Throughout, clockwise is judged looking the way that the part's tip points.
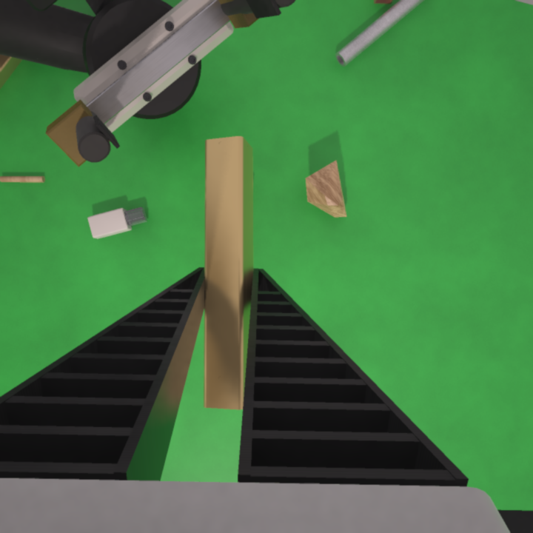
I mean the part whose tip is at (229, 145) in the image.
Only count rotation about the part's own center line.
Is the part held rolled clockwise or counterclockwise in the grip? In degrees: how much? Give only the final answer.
counterclockwise, 16 degrees
